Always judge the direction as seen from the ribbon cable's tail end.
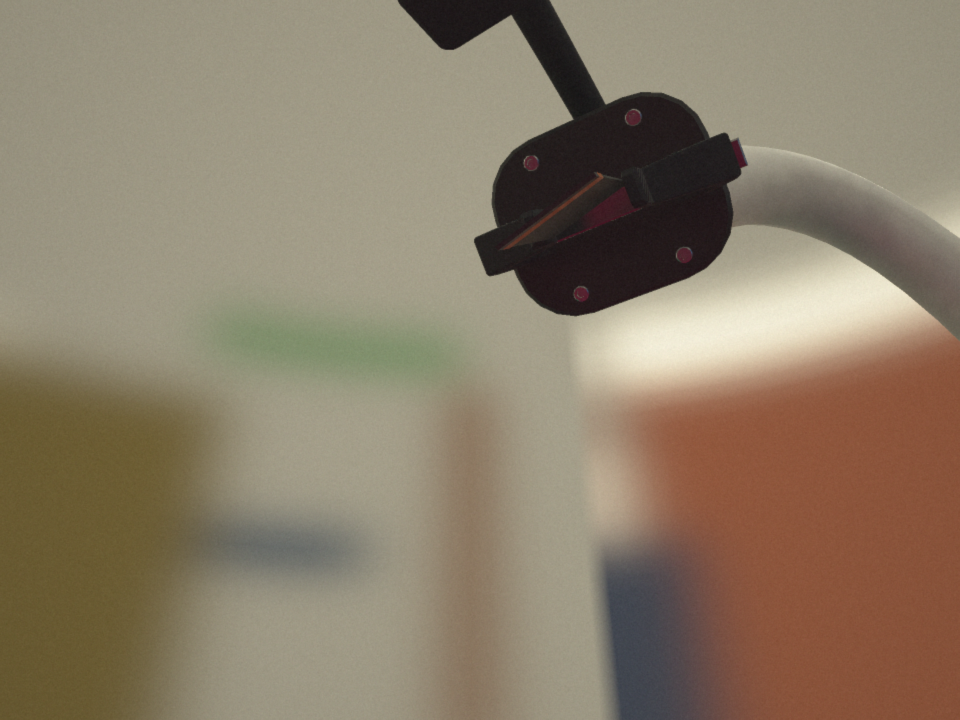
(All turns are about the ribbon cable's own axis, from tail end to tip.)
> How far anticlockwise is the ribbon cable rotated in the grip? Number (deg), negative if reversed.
-14
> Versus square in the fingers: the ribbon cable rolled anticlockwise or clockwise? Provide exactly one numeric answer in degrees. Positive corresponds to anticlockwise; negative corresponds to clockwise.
-14
